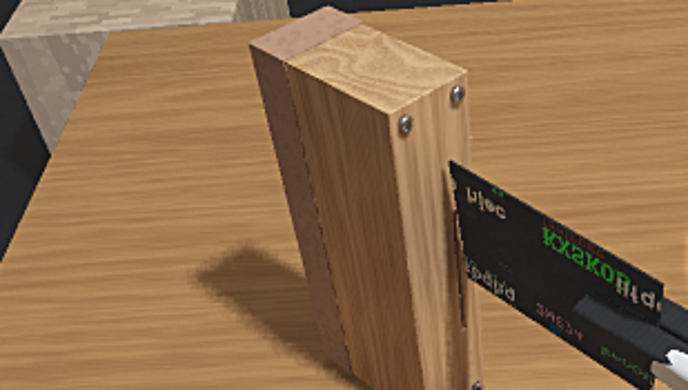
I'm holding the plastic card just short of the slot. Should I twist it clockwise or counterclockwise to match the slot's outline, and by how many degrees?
Clockwise, 8 degrees.

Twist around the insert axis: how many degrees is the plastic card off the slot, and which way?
8°, counterclockwise

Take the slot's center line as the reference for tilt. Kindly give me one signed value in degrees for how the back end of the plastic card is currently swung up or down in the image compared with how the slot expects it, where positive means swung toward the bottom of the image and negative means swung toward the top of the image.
+2°

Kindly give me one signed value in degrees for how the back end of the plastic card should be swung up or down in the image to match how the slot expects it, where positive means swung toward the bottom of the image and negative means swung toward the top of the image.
-2°

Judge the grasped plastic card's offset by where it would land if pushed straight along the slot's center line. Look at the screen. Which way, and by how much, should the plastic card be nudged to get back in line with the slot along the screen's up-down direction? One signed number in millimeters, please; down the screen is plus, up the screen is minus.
+15 mm

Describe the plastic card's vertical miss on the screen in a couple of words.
Too far up

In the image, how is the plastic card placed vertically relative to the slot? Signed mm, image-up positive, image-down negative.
+15 mm

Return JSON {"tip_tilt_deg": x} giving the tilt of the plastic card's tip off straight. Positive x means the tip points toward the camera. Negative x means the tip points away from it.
{"tip_tilt_deg": 2}

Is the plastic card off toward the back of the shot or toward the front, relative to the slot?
Toward the front

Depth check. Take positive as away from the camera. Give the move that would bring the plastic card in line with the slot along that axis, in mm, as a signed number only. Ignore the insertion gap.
+18
